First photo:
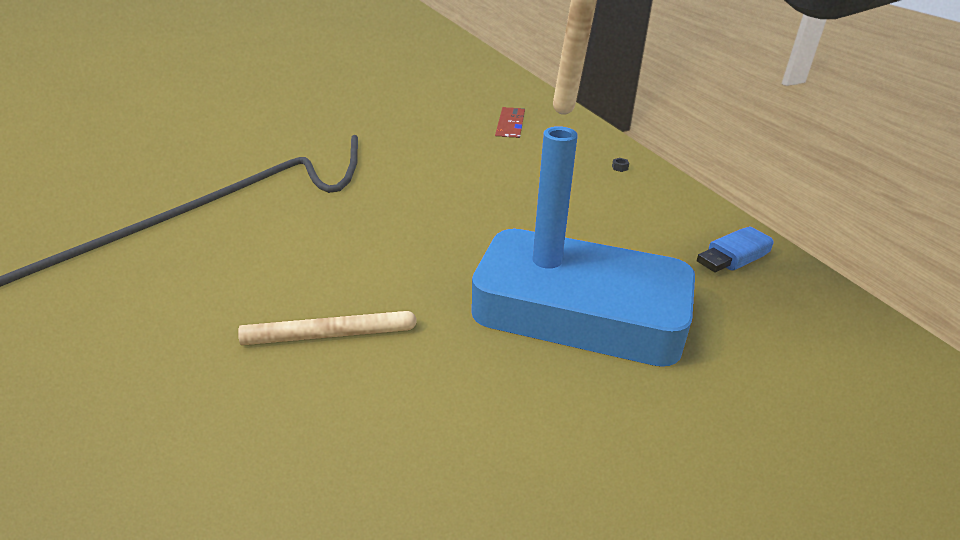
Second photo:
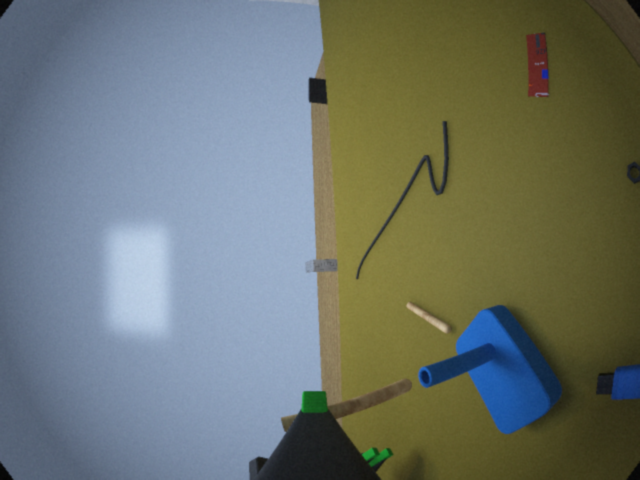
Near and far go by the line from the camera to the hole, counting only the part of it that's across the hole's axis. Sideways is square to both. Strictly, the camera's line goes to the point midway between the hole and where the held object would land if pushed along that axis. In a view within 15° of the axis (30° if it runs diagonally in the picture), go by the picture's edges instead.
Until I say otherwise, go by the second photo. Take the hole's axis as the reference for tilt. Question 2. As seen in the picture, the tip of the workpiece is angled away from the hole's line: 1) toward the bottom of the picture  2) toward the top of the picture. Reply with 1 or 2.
2

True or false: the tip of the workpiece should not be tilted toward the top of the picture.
True

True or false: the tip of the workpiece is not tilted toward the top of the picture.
False

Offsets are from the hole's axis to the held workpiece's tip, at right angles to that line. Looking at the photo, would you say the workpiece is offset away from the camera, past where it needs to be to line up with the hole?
Yes

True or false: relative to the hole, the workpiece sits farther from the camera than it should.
True
